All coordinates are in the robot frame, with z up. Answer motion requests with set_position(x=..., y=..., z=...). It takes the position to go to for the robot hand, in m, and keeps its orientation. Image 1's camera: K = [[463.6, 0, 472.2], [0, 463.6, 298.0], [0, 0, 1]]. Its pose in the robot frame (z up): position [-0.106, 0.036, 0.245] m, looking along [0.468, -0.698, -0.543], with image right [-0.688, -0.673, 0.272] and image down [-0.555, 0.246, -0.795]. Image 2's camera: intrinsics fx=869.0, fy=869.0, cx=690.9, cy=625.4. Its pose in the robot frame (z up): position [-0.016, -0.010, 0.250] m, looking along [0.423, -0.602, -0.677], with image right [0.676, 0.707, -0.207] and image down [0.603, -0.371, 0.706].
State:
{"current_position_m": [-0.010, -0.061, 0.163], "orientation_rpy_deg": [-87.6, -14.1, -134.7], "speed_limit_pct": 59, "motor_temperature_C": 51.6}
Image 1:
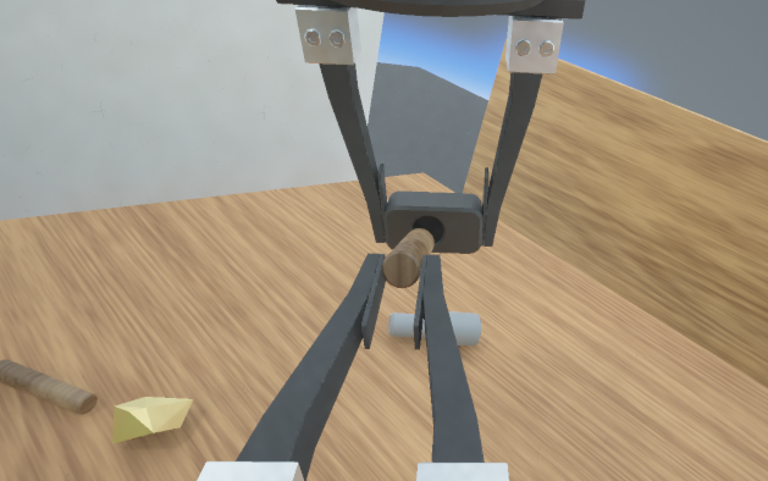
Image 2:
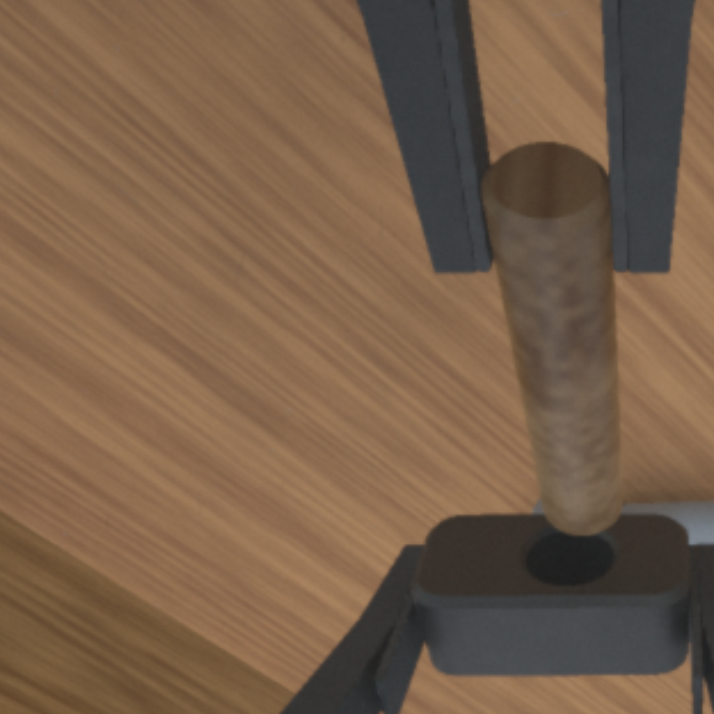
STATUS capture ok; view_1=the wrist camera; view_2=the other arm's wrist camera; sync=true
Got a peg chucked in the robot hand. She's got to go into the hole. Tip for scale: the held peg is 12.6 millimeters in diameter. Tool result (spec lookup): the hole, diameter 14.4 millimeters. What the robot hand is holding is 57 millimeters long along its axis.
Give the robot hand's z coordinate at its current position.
0.163

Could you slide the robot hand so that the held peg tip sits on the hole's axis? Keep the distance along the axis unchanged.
set_position(x=-0.012, y=-0.063, z=0.164)
